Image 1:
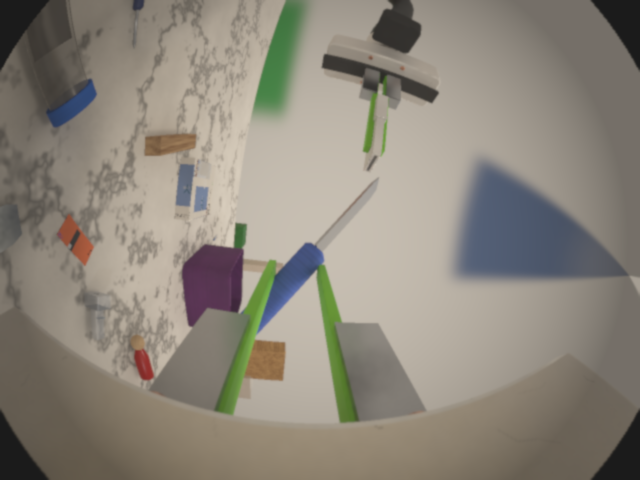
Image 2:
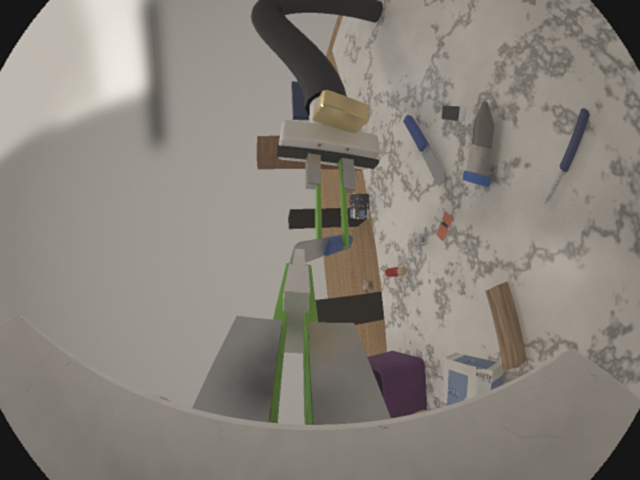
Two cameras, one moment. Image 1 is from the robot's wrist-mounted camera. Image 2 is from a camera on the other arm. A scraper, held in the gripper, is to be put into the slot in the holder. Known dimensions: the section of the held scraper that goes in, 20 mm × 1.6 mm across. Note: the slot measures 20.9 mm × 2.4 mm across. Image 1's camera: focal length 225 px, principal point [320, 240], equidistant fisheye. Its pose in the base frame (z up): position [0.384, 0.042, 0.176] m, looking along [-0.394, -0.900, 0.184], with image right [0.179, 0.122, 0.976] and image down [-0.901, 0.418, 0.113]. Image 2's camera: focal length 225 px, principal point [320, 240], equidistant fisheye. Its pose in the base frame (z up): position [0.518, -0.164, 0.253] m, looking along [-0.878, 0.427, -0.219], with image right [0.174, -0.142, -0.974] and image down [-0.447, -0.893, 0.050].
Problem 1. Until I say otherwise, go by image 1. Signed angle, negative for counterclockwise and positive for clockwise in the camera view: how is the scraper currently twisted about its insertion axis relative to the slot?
-13°
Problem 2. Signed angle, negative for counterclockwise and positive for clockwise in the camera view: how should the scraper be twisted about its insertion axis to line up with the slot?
13°
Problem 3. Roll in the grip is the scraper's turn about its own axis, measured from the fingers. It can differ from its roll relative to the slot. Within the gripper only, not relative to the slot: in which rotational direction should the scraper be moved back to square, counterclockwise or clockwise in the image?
Clockwise
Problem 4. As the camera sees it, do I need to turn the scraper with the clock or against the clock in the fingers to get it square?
with
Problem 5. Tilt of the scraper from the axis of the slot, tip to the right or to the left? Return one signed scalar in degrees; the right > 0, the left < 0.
+29
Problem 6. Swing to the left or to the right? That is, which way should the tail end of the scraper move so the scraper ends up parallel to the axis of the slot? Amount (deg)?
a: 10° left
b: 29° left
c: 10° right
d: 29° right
d
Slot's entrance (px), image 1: [371, 163]
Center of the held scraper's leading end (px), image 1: [377, 183]
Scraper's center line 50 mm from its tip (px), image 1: [330, 235]
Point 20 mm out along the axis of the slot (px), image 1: [368, 186]
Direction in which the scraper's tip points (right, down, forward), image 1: [0.66, -0.72, 0.19]
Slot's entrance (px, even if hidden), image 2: [298, 267]
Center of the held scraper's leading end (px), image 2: [291, 255]
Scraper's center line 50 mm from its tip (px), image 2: [320, 248]
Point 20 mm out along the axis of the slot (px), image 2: [299, 258]
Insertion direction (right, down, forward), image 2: [0.07, 0.19, -0.98]
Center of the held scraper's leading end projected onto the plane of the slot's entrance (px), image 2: [290, 262]
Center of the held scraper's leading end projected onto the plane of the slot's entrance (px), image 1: [379, 163]
